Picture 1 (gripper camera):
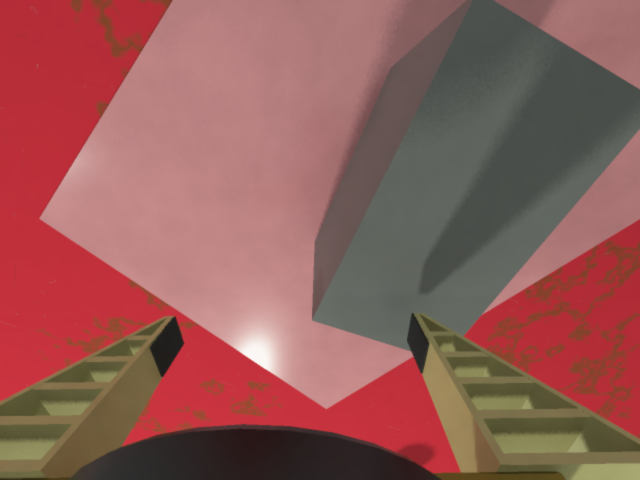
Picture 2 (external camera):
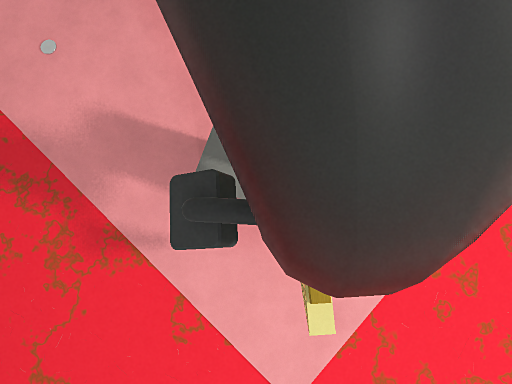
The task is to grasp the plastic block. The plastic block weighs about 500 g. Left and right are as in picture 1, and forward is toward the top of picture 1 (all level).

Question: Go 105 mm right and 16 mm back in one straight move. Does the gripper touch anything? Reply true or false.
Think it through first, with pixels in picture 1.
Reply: Path of the gripper's tip: (294, 328) to (558, 357)
Height above the table: 88 mm to 88 mm
Nothing is in the way.
Answer: false
